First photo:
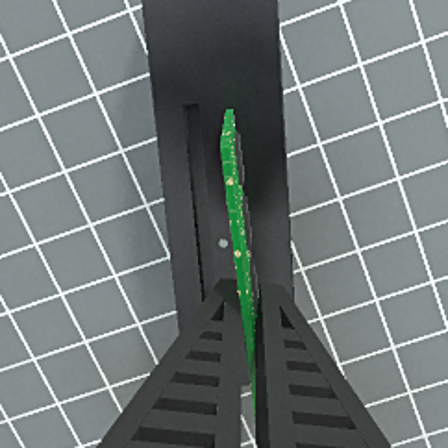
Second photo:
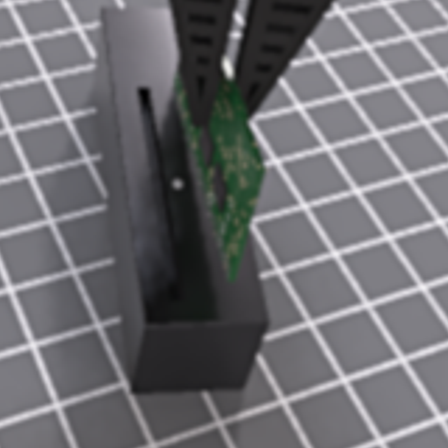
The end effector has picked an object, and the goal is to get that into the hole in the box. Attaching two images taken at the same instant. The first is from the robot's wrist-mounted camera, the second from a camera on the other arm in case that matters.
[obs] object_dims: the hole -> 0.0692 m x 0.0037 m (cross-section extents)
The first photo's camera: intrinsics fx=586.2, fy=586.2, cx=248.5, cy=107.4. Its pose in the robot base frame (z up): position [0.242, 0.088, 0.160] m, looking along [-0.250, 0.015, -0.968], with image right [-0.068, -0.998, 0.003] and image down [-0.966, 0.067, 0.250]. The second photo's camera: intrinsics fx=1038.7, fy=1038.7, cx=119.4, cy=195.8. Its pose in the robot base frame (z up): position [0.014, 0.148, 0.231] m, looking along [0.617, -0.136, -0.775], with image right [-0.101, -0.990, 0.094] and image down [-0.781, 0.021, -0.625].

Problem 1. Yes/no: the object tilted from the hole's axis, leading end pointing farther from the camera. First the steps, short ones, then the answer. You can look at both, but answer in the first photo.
If it were straight, the object would be seen about 28° from end-on
It's seen about 23° from end-on
Its rear end leans 28 - 23 = 5° closer to the camera, so its leading end points farther from the camera
Answer: Yes
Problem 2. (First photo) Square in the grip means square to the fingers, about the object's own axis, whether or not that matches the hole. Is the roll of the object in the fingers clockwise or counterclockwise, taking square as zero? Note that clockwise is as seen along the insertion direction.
Counterclockwise
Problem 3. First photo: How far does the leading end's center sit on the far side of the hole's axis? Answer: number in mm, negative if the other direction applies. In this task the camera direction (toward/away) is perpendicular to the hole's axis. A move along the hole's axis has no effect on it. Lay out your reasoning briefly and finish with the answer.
The first photo: leading end at (246, 249), hole at (204, 244)
The second photo: leading end at (200, 177), hole at (159, 185)
Let g be the gap along the axis, d the offset away from the first photo's camera, and s the offset to the right in the first photo
s ≈ 10.1 mm
In the first photo it looks -0.1 mm out along the axis: 0.47 g + 0.88 d - 0.07 s = -0.1
In the second photo it looks 3.8 mm out along the axis: 0.64 g - 0.76 d + 0.1 s = 3.8
Solving: g = 3.2 mm, d = -1.0 mm
Answer: -1.0
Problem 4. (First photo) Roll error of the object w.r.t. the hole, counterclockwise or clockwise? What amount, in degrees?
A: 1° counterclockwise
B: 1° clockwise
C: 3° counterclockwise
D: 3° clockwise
C
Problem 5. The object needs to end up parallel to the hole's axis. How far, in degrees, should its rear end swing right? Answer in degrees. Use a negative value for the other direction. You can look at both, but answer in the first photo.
0
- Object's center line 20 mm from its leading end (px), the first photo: (247, 289)
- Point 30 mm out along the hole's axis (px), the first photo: (193, 319)
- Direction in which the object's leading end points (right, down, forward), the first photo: [-0.01, -0.16, 0.99]
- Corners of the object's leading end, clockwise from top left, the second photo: (173, 92), (179, 92), (233, 277), (226, 277)
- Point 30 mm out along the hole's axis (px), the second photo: (175, 101)
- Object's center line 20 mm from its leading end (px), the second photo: (214, 117)
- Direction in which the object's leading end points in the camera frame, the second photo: [-0.10, 0.69, 0.72]
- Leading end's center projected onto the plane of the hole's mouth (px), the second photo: (198, 185)
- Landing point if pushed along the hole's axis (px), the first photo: (246, 243)
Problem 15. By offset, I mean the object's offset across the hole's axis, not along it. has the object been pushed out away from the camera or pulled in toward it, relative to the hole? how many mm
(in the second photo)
pushed out away from the camera, 2.6 mm
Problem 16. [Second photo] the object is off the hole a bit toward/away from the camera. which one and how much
away, 2.6 mm
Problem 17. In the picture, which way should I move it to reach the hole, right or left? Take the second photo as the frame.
left
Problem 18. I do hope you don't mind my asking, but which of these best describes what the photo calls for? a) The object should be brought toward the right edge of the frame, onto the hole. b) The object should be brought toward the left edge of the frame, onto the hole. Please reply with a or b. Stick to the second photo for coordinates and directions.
b
